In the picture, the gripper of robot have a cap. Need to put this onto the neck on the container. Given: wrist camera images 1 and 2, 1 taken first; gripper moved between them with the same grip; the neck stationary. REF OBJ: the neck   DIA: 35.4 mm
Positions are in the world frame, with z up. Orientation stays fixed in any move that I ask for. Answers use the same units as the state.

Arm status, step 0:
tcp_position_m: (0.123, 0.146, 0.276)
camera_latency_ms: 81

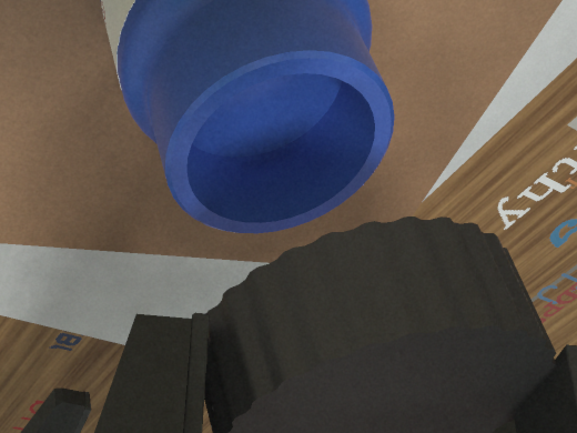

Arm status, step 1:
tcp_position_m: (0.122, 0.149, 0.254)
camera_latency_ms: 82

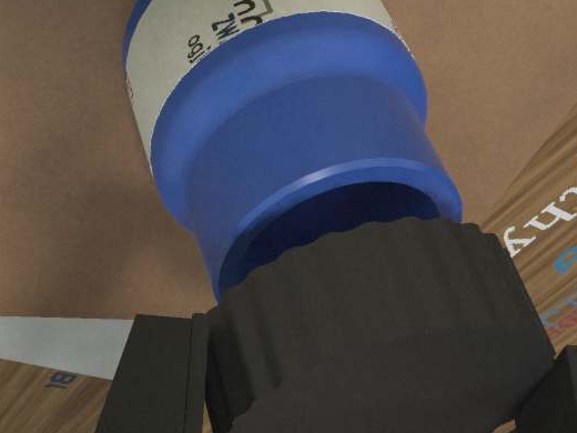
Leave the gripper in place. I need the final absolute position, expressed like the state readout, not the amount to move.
(0.122, 0.149, 0.254)
